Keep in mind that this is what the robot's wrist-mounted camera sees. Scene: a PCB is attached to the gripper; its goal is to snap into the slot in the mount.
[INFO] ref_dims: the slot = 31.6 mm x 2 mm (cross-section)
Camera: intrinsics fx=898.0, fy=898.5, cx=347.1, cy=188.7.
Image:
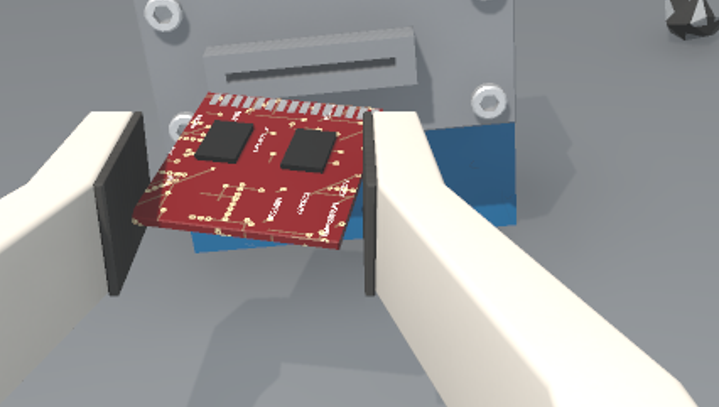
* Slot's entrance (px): [310, 70]
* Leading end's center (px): [294, 103]
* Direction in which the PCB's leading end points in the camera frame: [0.21, -0.60, 0.78]
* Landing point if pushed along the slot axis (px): [298, 79]
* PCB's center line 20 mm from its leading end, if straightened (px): [287, 151]

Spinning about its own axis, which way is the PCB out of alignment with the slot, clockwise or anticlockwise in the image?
It's out clockwise.

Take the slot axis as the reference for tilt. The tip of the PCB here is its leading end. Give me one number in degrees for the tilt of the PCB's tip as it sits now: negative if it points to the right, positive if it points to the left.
-10°

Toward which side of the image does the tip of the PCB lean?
Right

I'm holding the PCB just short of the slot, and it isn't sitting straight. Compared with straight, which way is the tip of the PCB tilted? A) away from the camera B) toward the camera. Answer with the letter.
B

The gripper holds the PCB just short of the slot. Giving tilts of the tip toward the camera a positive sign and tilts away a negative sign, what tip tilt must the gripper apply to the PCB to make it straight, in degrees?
-12°

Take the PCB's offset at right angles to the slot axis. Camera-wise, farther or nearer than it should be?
Farther
